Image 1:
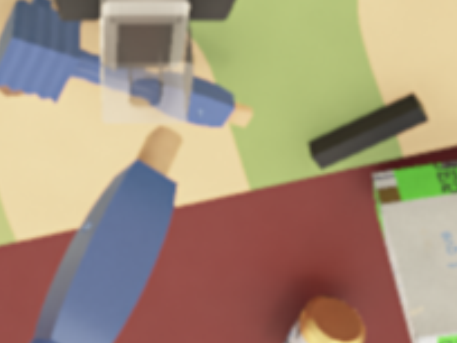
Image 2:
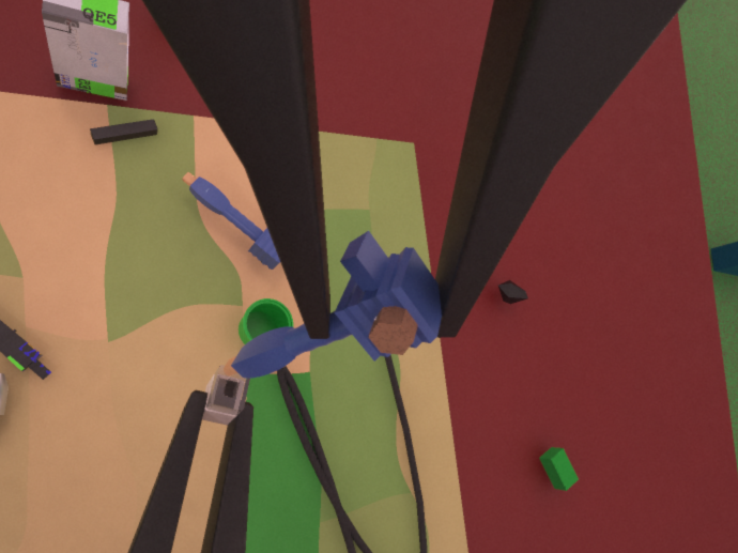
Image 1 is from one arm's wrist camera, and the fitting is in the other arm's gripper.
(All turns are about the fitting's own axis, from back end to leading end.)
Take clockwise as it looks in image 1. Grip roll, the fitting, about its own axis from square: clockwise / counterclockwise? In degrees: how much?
26° clockwise
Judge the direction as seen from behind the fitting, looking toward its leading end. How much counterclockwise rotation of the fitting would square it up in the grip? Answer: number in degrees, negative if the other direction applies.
+26
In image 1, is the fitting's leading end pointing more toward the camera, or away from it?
Away
